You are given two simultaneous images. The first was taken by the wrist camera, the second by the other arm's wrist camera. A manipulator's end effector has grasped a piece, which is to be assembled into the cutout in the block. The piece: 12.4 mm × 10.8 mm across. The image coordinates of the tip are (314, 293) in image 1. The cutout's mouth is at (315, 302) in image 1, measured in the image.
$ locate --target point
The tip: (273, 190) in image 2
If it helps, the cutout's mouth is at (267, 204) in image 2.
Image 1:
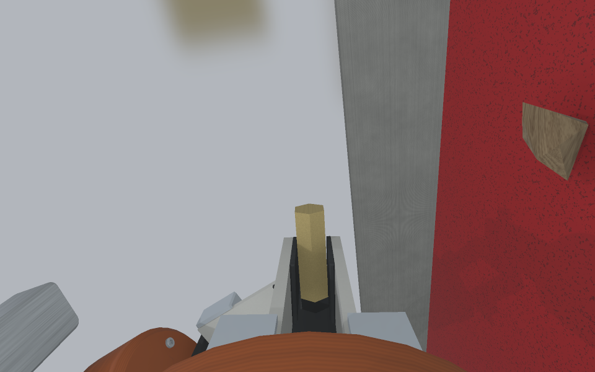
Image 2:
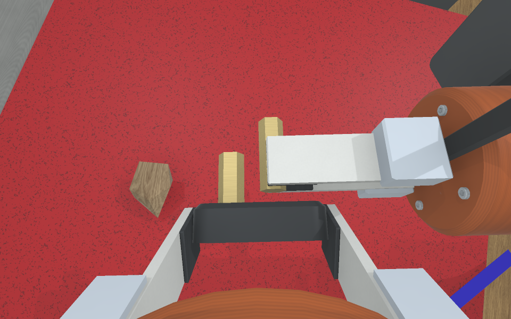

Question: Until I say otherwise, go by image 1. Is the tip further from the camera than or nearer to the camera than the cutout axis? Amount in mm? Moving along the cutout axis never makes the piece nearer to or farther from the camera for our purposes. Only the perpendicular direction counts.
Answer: Nearer, 2.9 mm
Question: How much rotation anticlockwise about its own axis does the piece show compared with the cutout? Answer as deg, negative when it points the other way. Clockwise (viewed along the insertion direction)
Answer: +1.3
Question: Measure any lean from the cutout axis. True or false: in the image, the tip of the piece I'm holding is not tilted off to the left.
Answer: False
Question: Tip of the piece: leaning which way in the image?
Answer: Left
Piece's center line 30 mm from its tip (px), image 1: (310, 223)
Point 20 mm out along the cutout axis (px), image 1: (310, 258)
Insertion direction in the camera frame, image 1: [0.11, 0.96, 0.24]
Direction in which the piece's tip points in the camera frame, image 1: [0.06, 0.97, 0.24]
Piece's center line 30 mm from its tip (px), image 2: (270, 132)
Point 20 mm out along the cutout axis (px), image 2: (266, 162)
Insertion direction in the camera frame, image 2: [0.02, 0.97, -0.25]
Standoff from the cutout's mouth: 6.2 mm
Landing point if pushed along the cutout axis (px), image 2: (273, 204)
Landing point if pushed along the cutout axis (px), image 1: (315, 306)
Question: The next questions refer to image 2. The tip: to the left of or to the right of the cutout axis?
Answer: Right
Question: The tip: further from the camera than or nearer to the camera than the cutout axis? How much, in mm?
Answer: Further, 0.2 mm
